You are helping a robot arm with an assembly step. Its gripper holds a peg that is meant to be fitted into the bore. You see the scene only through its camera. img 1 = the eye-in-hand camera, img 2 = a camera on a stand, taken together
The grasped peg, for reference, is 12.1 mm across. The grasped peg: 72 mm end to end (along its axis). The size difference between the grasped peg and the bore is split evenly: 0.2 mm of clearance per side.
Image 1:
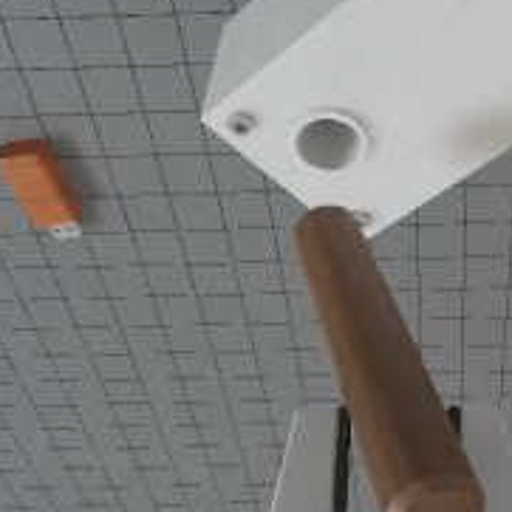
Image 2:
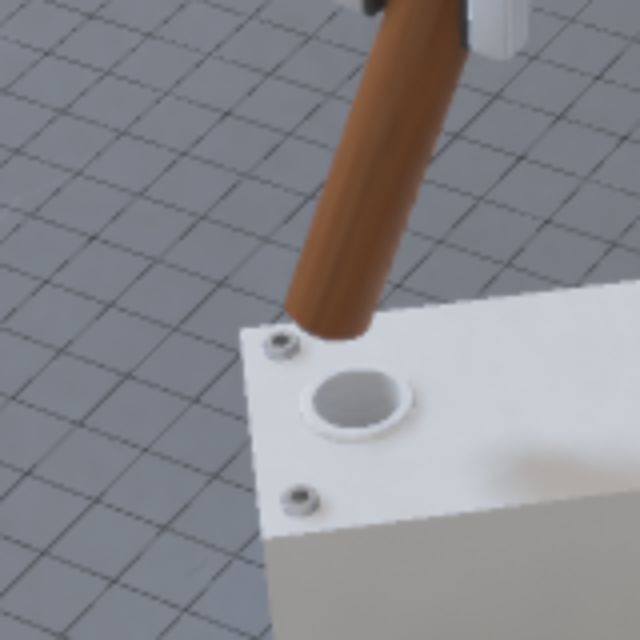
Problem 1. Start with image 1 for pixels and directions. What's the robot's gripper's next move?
Tilt the peg's back end 12° left and 17° farther from the camera, pivoting on its tip. Shift the peg 0.8 mm left and 5.5 mm closer to the camera. Then push it straight in.
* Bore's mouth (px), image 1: [328, 145]
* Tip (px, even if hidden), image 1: [325, 231]
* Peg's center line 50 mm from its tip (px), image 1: [391, 401]
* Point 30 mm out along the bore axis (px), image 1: [318, 256]
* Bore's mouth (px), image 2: [357, 398]
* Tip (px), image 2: [324, 320]
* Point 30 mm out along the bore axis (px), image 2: [341, 227]
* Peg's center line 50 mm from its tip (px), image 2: [433, 13]
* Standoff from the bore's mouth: 18.1 mm
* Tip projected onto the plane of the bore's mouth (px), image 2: [334, 422]
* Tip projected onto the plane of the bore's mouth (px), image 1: [331, 168]
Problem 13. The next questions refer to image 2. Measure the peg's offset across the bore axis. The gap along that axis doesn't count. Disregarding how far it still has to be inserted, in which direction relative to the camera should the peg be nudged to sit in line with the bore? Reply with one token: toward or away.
away
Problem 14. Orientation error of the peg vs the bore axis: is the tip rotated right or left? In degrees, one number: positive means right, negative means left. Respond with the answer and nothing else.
-20
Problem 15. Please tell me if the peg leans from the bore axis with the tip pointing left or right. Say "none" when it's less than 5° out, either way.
Left
